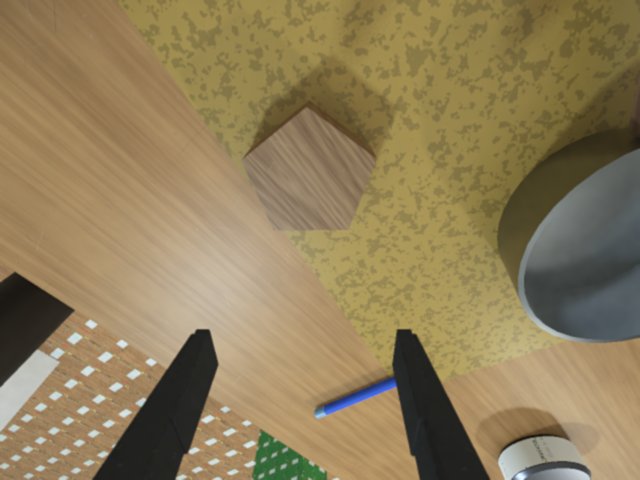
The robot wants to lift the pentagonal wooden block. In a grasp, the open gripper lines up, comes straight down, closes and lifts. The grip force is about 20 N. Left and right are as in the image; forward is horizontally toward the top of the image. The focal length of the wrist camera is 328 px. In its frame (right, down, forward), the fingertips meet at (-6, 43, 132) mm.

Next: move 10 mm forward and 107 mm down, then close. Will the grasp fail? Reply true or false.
false

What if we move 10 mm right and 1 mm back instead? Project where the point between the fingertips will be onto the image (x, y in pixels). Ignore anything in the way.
(328, 349)

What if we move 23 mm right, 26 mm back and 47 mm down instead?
(350, 314)

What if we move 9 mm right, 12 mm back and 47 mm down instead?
(326, 295)

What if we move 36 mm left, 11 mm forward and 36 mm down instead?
(232, 272)

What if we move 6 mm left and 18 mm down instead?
(293, 315)

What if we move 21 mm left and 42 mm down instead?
(267, 282)

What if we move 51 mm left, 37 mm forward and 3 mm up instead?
(150, 275)
